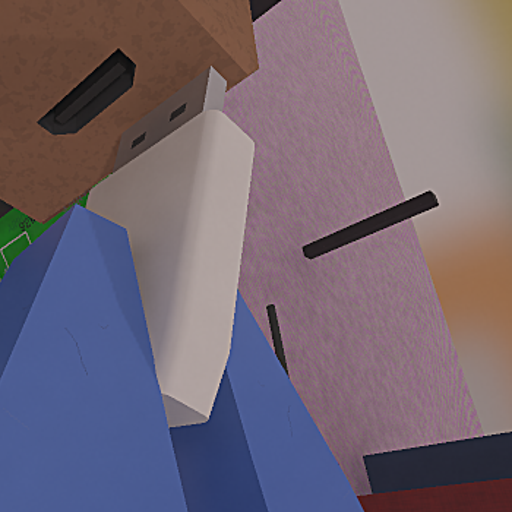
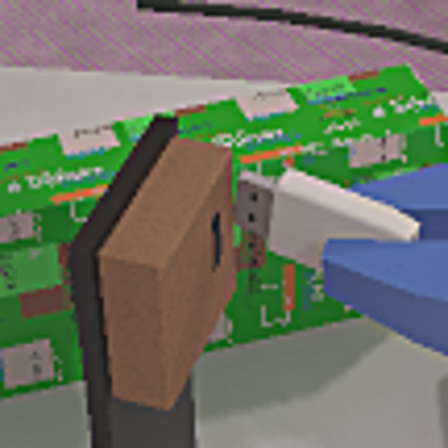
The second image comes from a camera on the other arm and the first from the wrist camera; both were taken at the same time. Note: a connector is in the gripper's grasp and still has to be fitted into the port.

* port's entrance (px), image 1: (88, 99)
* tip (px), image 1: (176, 112)
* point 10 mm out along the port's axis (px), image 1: (86, 159)
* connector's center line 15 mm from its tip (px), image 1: (156, 210)
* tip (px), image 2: (239, 194)
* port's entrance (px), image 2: (217, 239)
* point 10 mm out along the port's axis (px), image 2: (260, 248)
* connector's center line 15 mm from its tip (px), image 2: (302, 219)
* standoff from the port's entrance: 2.9 mm
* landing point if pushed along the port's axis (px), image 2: (227, 191)
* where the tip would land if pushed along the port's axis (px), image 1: (175, 95)

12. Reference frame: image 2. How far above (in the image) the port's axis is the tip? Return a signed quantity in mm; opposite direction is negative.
10.5

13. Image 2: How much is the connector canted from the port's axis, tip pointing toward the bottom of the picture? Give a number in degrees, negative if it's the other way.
-10

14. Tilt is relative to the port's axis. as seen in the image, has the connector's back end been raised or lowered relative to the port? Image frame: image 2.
it's been lowered.

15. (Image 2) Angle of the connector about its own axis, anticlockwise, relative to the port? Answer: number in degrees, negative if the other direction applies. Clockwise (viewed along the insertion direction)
4
